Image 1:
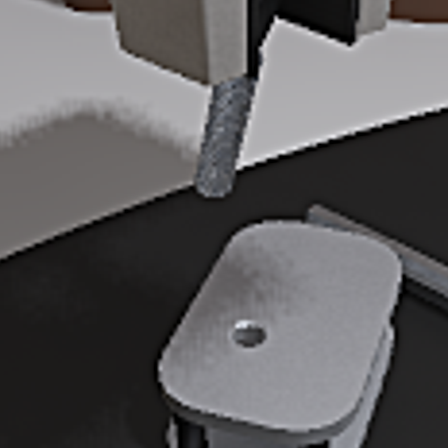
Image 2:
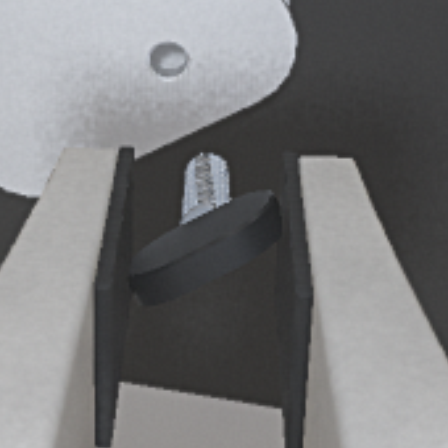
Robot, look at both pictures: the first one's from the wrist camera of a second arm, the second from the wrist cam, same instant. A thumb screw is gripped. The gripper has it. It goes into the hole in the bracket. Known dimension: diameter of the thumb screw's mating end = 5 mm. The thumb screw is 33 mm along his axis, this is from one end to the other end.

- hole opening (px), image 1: [248, 334]
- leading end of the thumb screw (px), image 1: [212, 185]
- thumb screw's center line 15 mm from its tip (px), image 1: [231, 100]
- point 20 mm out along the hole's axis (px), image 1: [245, 231]
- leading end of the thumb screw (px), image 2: [207, 174]
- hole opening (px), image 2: [168, 61]
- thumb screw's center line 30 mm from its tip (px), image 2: [204, 254]
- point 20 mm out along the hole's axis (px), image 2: [162, 131]
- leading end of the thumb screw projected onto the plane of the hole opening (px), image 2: [208, 61]
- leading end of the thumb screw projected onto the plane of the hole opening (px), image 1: [223, 351]
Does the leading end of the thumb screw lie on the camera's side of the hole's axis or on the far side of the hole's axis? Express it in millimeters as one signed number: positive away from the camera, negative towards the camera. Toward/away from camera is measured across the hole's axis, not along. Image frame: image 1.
-3.8
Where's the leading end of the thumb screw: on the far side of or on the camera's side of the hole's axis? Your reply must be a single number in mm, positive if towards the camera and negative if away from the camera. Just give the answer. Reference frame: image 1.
3.8
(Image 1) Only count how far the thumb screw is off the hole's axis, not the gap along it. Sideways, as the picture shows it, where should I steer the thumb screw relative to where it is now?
Further right
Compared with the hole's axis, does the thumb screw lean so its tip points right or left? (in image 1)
left
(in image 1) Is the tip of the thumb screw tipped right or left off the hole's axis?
left
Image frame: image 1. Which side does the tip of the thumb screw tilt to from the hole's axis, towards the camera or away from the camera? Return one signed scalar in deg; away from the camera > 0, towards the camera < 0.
13
